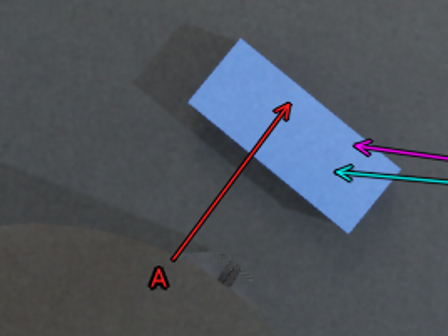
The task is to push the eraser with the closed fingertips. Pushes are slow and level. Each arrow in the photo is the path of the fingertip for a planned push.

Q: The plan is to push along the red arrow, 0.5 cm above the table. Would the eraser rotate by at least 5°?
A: Yes.
